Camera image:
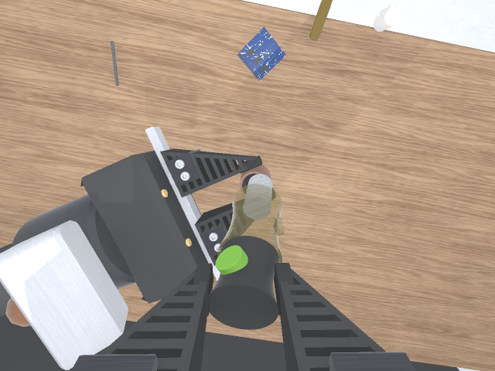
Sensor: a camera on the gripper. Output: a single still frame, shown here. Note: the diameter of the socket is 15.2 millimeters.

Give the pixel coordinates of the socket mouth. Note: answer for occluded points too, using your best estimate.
(254, 186)
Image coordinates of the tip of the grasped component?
(260, 184)
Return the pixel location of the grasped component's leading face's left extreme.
(249, 183)
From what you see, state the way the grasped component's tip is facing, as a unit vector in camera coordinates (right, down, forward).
[0.12, -0.51, 0.85]
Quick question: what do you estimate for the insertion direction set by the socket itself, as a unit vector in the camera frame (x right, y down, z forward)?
[0.07, -0.20, 0.98]
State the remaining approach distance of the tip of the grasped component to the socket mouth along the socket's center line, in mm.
Hard to tell when looking along the axis: about 0 to 5 mm. A side view would help.
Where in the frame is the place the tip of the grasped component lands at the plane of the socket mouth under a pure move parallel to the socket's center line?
(260, 183)
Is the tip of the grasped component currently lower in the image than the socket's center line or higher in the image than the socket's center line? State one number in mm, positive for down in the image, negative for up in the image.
-1.8
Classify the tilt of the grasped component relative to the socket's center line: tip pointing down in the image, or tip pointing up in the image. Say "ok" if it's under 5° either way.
Up
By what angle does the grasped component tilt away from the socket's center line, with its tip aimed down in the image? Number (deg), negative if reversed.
-18.9
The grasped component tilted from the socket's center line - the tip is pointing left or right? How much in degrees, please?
3.2° right
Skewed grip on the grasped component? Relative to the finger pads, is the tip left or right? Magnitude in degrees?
7.6° right
